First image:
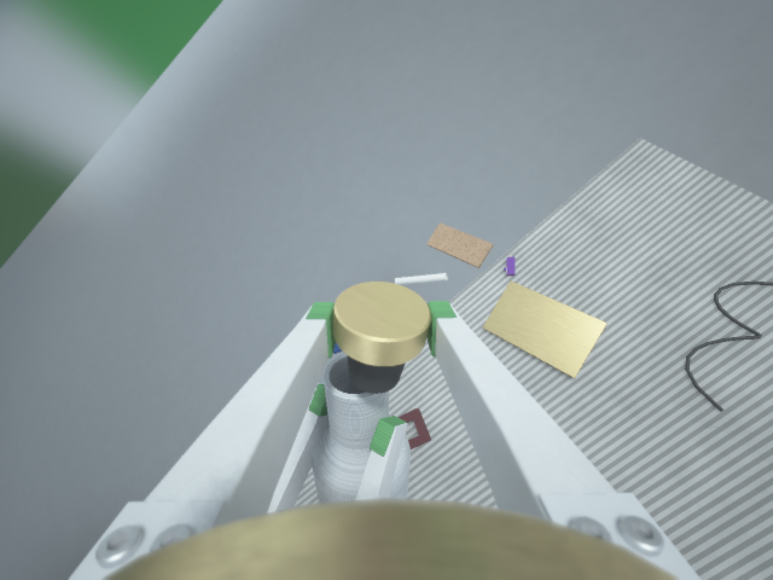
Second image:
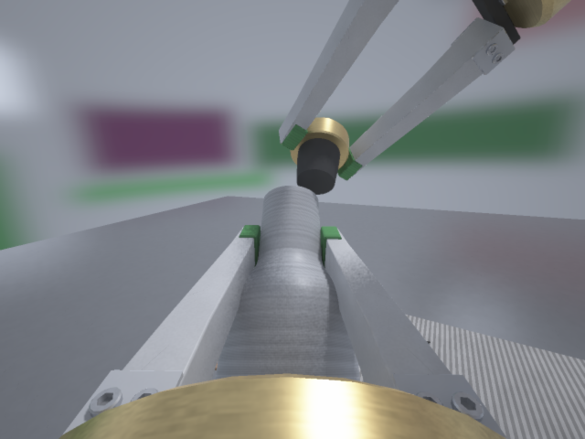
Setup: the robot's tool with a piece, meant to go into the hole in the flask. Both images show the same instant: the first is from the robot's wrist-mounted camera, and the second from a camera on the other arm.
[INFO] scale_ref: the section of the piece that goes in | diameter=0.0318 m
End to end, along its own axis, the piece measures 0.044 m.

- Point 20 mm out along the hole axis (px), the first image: (354, 346)
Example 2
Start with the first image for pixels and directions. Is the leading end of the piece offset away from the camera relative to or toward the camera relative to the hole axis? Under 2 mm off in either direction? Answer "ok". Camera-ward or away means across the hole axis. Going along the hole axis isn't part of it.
Toward
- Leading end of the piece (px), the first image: (374, 372)
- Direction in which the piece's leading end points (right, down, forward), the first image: [-0.11, 0.82, 0.56]
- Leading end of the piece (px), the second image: (315, 182)
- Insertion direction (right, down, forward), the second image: [-0.01, 0.85, -0.52]
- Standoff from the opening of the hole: 13.7 mm
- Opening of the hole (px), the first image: (356, 373)
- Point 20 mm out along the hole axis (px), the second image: (291, 180)
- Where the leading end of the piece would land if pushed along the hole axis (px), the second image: (316, 198)
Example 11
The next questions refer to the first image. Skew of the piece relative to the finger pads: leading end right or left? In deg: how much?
Left, 6.4 degrees
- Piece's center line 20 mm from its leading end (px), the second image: (318, 162)
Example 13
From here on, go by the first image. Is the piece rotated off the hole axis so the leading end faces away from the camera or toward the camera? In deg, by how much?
Away, 4.4 degrees
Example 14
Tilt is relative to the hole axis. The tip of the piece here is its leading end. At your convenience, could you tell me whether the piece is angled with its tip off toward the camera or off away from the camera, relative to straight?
Away
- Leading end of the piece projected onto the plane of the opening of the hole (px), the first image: (375, 391)
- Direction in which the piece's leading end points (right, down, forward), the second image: [-0.14, 0.84, -0.52]
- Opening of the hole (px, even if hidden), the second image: (291, 202)
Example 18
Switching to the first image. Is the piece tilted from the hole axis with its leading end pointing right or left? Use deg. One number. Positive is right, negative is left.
-6.1
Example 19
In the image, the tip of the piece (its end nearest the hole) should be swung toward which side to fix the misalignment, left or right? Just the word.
right
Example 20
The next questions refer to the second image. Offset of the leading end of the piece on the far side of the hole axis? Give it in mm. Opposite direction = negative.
-4.2
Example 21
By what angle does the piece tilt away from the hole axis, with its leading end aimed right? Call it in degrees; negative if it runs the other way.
-7.4
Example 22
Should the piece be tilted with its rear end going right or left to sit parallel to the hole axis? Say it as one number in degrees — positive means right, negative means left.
-7.4
